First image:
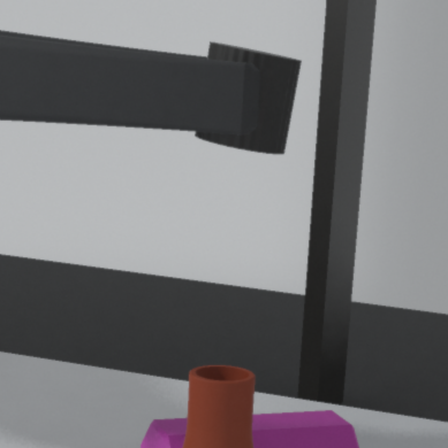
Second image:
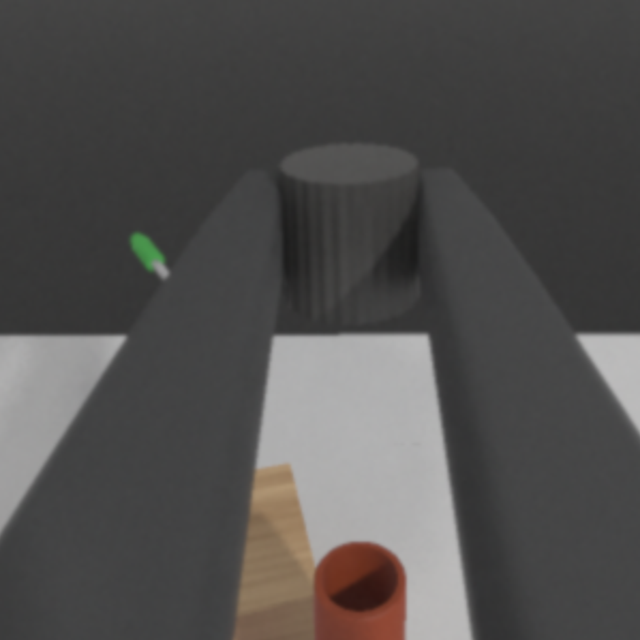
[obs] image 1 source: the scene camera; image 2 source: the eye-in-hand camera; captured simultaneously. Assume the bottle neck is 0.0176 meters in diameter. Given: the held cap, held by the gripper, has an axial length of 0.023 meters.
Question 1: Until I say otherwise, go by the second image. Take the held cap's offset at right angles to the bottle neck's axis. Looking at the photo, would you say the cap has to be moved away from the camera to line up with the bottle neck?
No
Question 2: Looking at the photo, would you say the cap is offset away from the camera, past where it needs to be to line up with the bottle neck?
Yes
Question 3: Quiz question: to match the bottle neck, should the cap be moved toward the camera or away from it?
Toward it
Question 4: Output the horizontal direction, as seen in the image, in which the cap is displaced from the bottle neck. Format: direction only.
left
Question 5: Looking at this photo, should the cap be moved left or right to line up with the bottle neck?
It should be moved right.
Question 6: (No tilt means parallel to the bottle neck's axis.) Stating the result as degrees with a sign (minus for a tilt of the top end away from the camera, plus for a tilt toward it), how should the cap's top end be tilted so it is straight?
+7°
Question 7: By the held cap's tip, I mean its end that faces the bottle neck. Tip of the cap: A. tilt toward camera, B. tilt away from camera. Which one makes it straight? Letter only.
B
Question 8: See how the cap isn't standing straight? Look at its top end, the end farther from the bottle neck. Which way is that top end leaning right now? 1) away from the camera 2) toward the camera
1
